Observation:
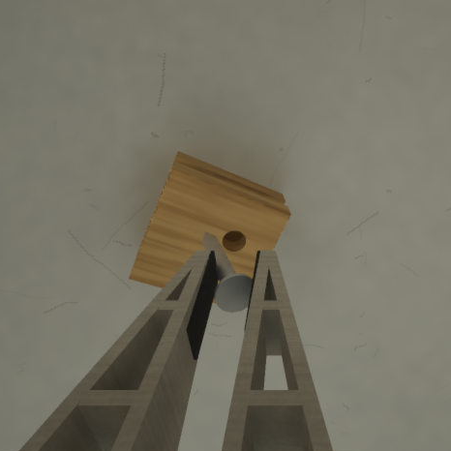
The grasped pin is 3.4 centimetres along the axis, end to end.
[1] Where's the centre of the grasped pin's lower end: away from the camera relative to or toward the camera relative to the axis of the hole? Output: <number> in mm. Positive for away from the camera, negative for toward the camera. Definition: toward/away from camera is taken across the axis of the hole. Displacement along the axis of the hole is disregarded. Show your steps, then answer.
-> Tip at [205, 232], hole at [234, 241]
Gap along the axis ≈ 3.1 mm
Pushed straight in, it lands at [205, 228]
Its miss has a component of 14.1 px toward the camera
Scale that way ≈ 3.01 px/mm
Offset = 14.1 / 3.01 = 4.7 mm
Answer: -4.7
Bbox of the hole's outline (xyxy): [222, 230, 246, 251]
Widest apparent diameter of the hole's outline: 24 px
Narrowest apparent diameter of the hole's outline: 21 px
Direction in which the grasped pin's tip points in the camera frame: [-0.40, -0.38, 0.83]
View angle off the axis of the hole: 27°
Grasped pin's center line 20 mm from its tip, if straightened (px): [203, 267]
